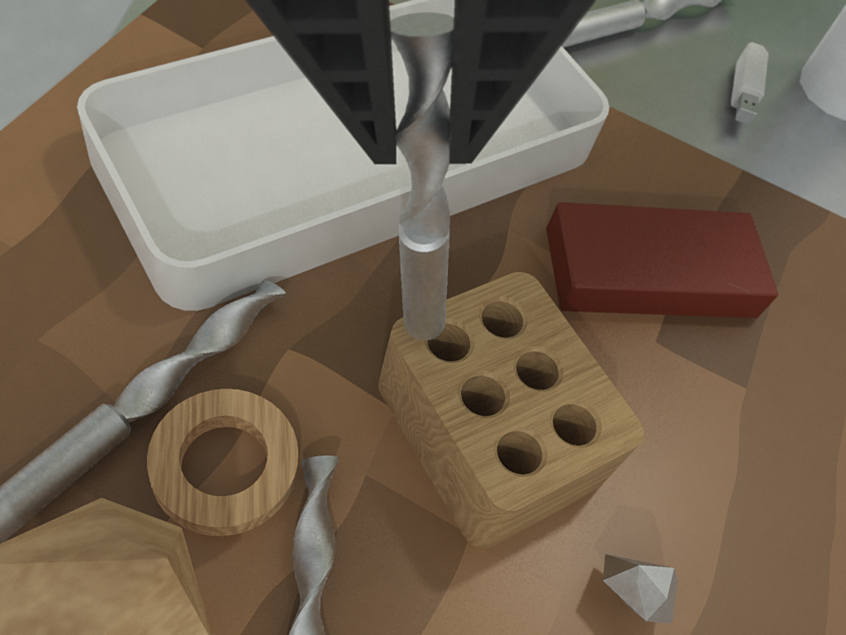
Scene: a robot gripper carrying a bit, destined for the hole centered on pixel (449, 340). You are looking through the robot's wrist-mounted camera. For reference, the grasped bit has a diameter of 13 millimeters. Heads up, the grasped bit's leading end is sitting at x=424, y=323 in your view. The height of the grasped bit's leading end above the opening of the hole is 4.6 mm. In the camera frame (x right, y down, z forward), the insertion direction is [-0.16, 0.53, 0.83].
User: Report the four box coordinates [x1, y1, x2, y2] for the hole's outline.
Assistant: [428, 321, 470, 359]
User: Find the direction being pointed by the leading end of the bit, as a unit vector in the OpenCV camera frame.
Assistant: [0.01, 0.44, 0.90]
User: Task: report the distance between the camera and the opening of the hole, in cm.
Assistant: 27.0 cm
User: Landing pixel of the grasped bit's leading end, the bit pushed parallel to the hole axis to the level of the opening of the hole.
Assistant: x=422, y=330
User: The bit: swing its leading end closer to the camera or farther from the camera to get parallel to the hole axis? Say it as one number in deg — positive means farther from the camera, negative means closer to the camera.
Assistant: -9
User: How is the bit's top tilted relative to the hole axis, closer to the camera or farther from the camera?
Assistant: closer
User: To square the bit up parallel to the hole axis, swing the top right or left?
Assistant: right
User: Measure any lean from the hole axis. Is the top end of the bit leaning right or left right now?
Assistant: Left
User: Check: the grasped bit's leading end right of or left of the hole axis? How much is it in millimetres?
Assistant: left, 9.1 mm
